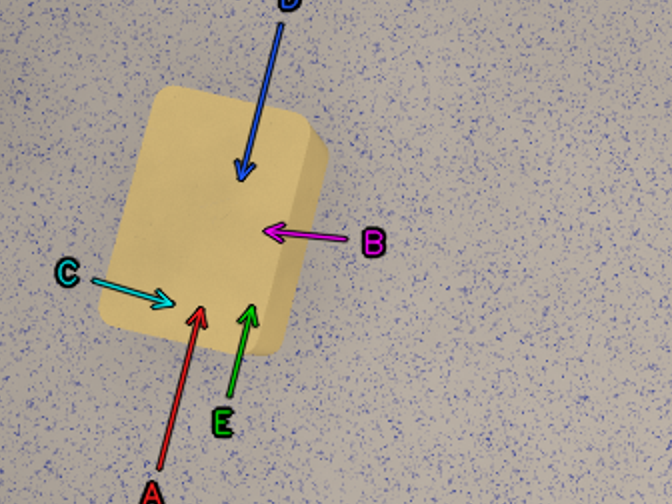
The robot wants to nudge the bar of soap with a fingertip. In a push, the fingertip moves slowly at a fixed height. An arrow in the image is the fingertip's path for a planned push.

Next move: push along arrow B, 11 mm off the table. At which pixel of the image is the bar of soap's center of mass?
(221, 226)

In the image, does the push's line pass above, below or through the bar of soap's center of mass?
Through it

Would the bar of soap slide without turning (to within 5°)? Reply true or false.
true
